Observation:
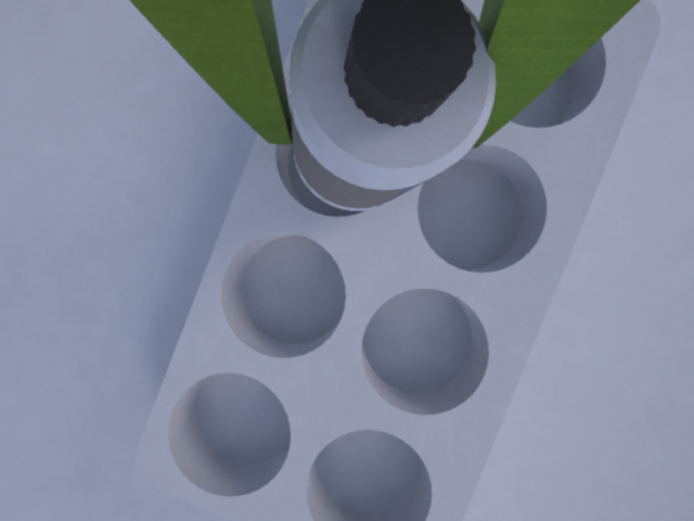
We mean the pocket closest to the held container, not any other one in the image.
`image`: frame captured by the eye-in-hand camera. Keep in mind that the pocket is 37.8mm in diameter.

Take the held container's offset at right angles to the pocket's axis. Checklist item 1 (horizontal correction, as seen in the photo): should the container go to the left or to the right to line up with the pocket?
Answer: Left

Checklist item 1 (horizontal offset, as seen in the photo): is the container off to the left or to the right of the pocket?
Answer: Right

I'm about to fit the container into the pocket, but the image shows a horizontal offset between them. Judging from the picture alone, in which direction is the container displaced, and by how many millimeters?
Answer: Right, 5 mm.

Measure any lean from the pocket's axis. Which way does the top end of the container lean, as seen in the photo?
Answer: Right

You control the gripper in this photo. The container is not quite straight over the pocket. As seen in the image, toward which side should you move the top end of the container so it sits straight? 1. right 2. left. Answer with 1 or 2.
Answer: 2

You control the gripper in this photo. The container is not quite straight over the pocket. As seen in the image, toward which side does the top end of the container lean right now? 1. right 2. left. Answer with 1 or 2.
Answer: 1
